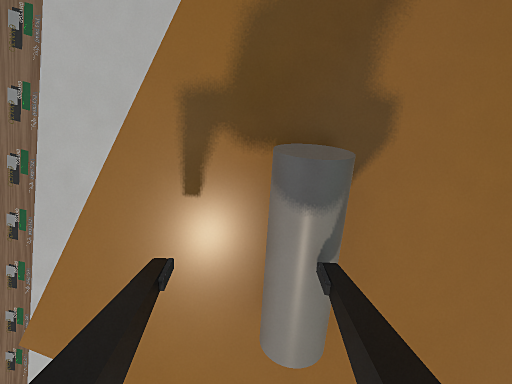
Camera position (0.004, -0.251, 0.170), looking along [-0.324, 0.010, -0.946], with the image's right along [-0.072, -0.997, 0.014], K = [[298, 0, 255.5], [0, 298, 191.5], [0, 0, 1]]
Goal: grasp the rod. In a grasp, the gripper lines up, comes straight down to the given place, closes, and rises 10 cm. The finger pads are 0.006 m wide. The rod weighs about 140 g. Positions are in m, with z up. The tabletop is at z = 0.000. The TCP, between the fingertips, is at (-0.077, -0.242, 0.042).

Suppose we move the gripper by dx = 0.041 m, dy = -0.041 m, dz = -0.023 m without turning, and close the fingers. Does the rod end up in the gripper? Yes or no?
Yes

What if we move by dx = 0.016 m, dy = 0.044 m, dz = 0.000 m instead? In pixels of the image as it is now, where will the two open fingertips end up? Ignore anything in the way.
(76, 240) and (224, 245)

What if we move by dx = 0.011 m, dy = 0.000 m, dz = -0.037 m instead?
(186, 212) and (303, 216)

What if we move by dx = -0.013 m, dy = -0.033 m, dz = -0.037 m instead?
(245, 244) and (357, 247)

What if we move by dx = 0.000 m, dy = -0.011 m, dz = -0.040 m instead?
(207, 225) and (320, 229)

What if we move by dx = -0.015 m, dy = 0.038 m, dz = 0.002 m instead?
(103, 296) and (242, 299)

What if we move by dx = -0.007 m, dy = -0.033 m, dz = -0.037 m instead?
(244, 234) and (357, 238)
